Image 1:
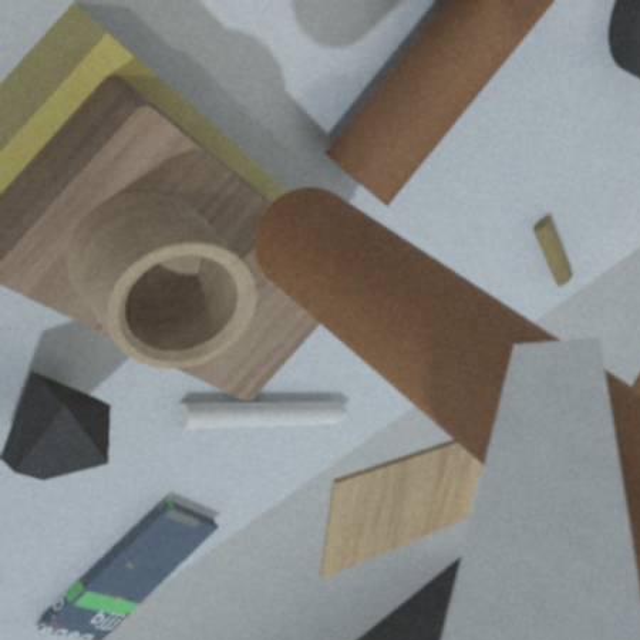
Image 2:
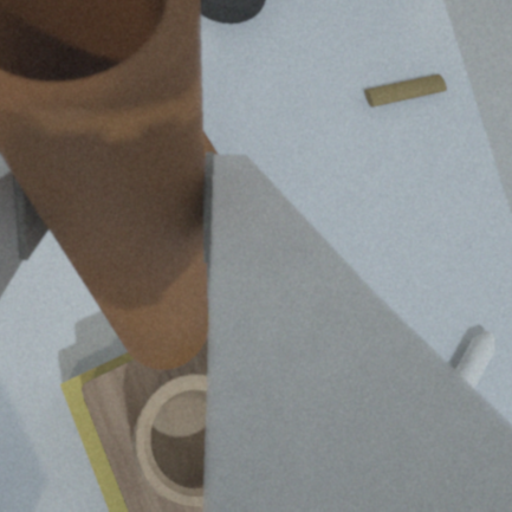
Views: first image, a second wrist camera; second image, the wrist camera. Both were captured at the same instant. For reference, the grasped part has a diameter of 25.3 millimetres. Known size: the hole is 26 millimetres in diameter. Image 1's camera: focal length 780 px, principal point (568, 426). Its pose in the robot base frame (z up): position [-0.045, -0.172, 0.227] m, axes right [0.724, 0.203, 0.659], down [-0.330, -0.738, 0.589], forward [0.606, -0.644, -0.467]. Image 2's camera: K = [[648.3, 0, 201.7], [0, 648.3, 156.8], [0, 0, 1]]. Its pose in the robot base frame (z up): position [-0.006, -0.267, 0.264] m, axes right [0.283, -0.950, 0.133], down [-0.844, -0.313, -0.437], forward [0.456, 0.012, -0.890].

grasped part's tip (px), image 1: (308, 241)
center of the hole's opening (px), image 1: (187, 308)
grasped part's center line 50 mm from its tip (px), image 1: (427, 330)
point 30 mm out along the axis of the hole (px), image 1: (246, 380)
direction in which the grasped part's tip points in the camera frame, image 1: [-0.66, -0.49, 0.57]
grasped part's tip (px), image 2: (164, 323)
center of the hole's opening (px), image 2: (196, 437)
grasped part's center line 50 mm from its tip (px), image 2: (148, 272)
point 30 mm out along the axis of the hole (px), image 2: (212, 430)
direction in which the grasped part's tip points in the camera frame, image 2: [0.01, 0.45, 0.89]
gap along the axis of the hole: 11.4 mm
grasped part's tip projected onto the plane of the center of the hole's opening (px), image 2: (161, 331)
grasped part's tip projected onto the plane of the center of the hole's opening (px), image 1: (284, 218)

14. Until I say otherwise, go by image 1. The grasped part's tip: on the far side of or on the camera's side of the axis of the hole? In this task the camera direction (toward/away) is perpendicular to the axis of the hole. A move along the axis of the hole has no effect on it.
camera's side

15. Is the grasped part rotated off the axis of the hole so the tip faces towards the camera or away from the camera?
away

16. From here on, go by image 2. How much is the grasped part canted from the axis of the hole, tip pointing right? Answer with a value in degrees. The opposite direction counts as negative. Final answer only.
8.4
